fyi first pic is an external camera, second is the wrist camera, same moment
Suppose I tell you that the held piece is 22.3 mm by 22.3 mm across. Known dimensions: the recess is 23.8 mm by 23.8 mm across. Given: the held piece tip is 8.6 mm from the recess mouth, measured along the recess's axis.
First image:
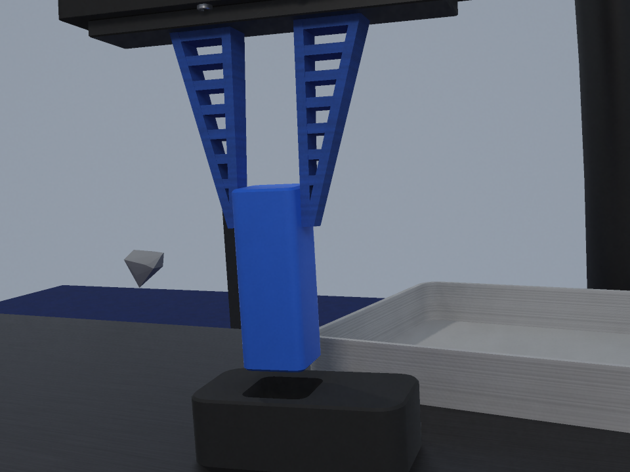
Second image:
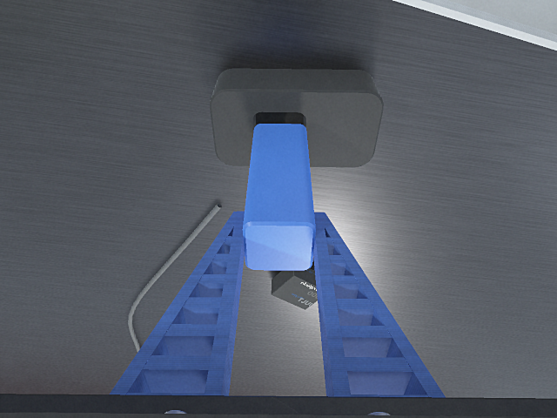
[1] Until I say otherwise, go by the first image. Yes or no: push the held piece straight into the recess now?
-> Yes. It's lined up and straight, so push it straight in.
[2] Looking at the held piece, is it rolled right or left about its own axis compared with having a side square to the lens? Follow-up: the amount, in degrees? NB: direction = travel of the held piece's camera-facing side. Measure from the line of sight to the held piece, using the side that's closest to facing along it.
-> 21° left
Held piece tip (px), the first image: [283, 363]
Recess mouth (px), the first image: [283, 387]
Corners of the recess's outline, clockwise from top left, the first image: [238, 396], [264, 376], [326, 378], [304, 399]
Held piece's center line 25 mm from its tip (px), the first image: [278, 292]
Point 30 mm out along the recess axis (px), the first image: [278, 302]
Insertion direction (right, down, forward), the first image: [0.06, 0.99, 0.12]
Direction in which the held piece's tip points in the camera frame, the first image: [0.06, 0.99, 0.12]
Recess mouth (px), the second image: [279, 136]
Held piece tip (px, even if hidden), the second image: [280, 145]
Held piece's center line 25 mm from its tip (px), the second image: [279, 180]
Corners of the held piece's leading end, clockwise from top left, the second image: [255, 124], [304, 124], [302, 165], [257, 165]
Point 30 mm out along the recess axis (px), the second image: [278, 175]
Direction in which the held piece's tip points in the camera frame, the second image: [0.00, -0.67, 0.74]
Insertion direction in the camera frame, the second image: [0.00, -0.67, 0.74]
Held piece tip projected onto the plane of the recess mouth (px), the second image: [280, 135]
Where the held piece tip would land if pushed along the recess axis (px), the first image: [284, 387]
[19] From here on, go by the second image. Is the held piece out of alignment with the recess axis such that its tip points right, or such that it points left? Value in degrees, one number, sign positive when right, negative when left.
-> 0
